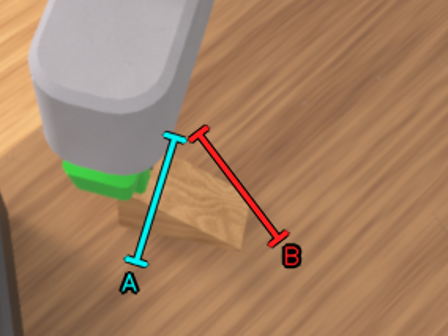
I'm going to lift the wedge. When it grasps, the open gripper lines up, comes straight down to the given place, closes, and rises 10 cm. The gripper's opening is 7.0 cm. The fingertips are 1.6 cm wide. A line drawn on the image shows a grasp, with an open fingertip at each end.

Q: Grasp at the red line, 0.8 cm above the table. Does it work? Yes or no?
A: No
